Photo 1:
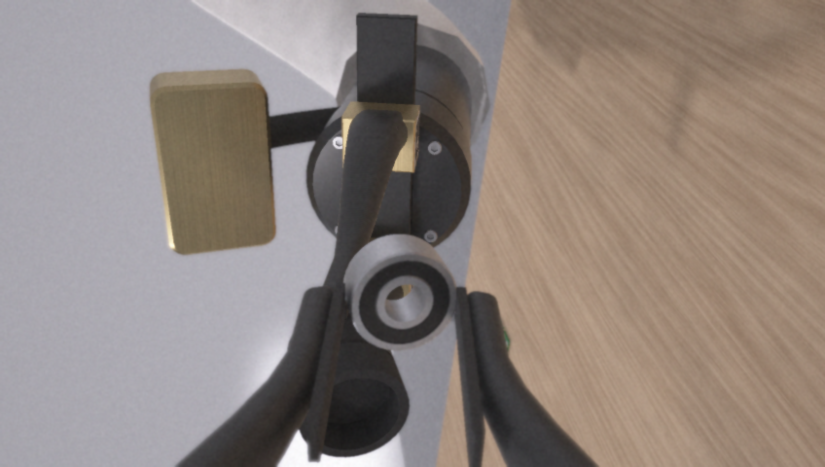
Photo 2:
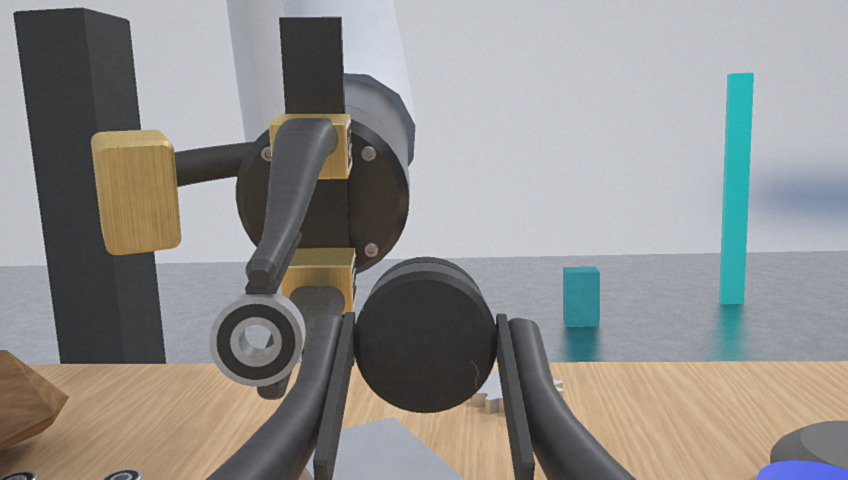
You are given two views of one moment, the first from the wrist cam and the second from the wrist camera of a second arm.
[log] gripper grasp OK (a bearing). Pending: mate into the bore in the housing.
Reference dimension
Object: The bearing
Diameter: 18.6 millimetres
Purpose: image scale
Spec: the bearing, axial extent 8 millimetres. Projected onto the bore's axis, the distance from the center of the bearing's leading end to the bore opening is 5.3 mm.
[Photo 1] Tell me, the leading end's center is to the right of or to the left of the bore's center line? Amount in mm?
Right, 15 mm

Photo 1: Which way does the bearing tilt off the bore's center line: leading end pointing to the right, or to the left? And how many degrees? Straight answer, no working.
0°
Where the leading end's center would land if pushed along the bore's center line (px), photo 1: (388, 267)
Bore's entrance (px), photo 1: (354, 415)
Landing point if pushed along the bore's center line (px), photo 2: (249, 348)

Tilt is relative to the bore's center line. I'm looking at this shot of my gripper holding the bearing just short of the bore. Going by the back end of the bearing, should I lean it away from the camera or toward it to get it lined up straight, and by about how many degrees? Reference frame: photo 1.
Away from the camera, 6°
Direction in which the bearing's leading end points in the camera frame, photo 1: [-0.23, -0.37, 0.90]
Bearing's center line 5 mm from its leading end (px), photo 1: (401, 295)
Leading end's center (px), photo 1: (395, 282)
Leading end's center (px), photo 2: (256, 342)

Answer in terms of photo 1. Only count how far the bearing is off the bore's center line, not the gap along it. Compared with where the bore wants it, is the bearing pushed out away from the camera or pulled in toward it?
Pulled in

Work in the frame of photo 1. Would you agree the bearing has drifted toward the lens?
Yes
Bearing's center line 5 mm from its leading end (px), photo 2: (259, 336)
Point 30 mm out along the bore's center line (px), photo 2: (426, 292)
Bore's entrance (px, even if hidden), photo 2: (425, 316)

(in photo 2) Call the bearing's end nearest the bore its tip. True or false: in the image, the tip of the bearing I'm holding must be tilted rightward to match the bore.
False

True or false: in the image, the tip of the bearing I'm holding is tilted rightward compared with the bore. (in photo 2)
True

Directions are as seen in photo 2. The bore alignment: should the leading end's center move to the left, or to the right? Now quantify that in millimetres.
Right, 34 mm

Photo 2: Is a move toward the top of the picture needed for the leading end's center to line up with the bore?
Yes
